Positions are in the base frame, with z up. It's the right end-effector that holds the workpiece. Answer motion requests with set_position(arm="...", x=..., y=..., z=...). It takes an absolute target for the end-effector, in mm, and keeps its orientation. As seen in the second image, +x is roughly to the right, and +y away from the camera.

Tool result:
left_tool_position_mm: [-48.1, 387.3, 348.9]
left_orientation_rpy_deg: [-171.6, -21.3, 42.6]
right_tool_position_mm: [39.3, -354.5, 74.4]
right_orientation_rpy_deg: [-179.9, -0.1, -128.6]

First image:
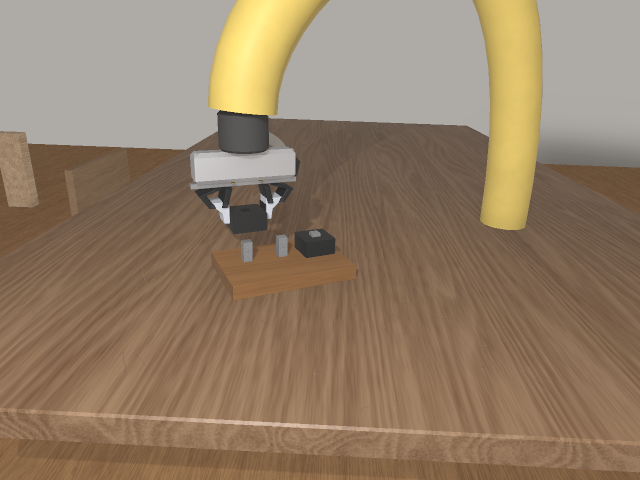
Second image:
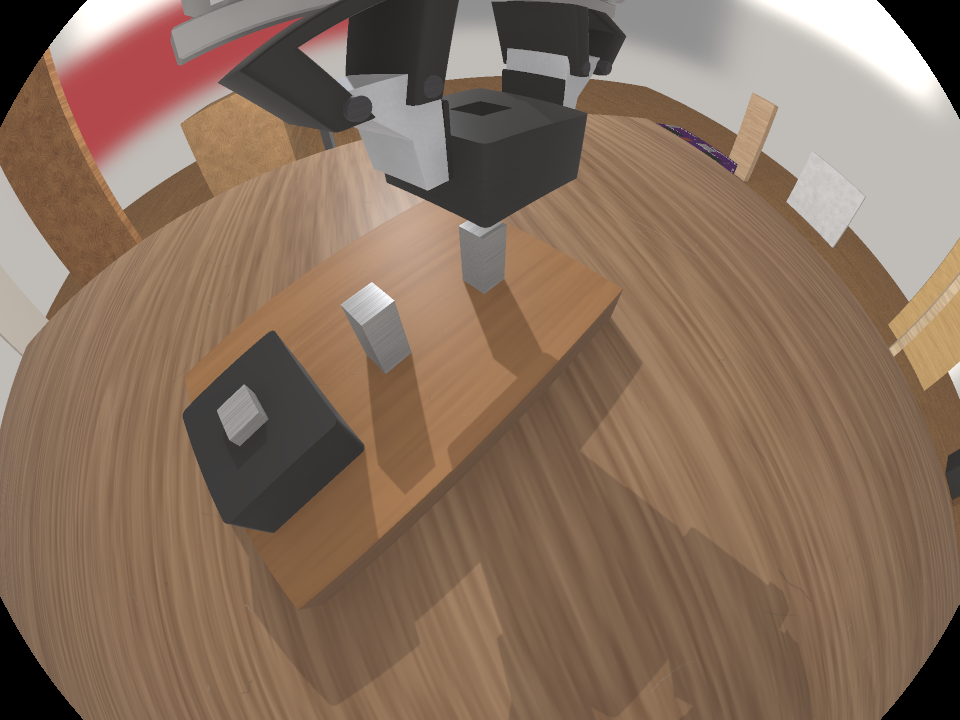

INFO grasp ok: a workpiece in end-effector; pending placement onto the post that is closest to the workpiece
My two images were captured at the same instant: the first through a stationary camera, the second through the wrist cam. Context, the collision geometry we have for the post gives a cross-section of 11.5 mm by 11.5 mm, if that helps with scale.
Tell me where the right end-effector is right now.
[39.3, -354.5, 74.4]
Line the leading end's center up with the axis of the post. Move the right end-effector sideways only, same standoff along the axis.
set_position(arm="right", x=39.3, y=-354.5, z=74.4)
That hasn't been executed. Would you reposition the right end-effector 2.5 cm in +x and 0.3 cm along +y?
set_position(arm="right", x=64.3, y=-351.5, z=74.4)
